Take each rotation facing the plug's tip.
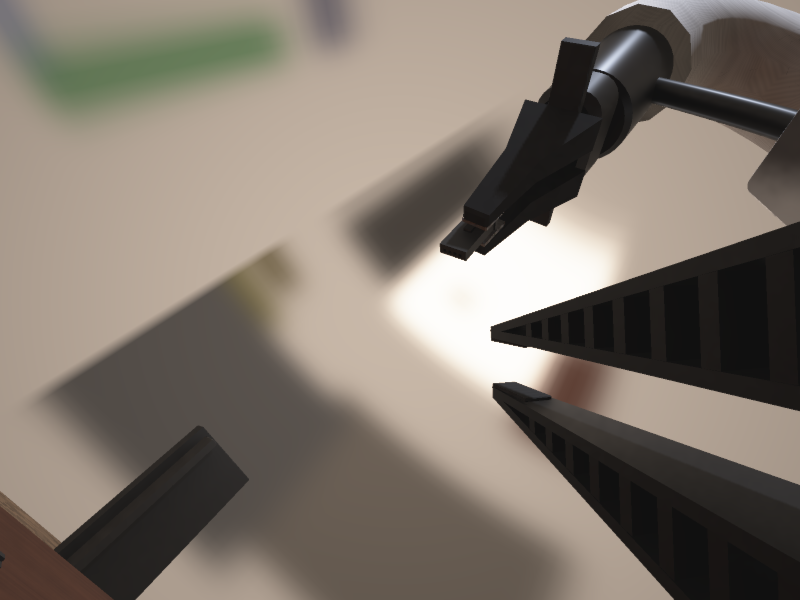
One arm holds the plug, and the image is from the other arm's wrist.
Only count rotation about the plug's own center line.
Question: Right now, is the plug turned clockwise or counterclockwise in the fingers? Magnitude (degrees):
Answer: 5 degrees counterclockwise
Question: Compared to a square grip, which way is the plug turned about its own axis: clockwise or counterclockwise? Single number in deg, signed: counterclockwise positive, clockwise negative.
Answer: 5
